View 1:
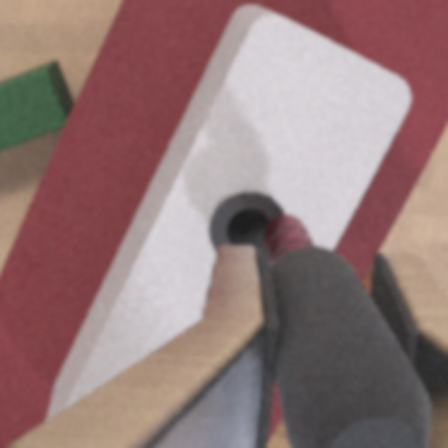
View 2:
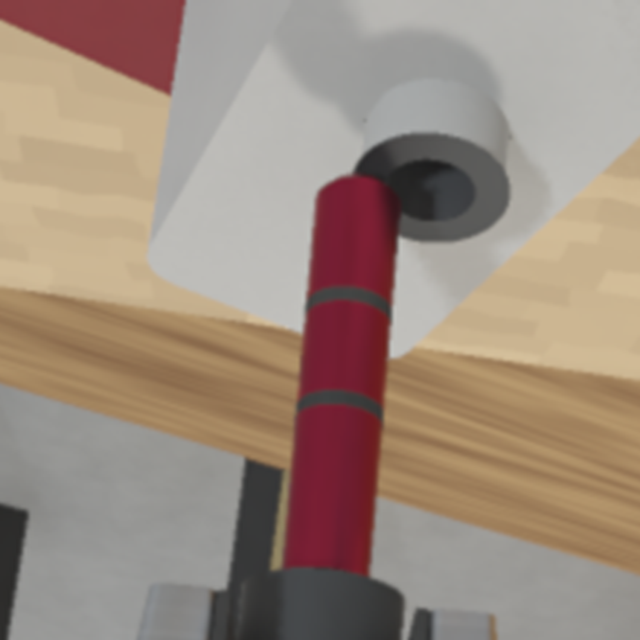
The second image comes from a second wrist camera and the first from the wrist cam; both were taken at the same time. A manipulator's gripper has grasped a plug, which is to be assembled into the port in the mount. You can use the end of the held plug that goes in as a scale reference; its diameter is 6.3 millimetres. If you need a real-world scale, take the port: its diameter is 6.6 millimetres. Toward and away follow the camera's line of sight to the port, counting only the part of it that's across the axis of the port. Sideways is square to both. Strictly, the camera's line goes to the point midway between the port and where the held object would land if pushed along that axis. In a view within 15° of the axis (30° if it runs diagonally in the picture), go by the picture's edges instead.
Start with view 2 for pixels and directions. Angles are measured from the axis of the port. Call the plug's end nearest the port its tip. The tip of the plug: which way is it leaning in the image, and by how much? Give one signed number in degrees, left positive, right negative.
2°

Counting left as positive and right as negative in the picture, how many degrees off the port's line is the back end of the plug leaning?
-2°

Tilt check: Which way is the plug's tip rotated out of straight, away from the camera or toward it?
The tip is rotated 3° toward the camera.

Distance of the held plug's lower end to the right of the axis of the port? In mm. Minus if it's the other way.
-5.1

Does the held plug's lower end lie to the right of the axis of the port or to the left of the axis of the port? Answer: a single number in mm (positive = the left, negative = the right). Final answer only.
+5.1
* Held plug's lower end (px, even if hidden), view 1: (284, 234)
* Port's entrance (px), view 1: (249, 230)
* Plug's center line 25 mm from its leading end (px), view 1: (304, 283)
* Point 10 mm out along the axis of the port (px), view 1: (255, 251)
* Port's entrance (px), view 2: (430, 190)
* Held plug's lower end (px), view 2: (359, 192)
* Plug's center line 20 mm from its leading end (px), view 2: (335, 458)
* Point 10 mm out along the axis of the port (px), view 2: (415, 317)
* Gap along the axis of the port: 0.9 mm
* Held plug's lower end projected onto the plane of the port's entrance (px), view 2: (360, 180)
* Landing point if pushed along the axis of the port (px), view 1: (284, 232)

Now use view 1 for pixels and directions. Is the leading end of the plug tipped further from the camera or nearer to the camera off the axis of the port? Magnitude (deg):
4° further

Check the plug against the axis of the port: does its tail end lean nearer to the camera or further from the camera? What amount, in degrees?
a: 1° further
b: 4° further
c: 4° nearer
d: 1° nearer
c
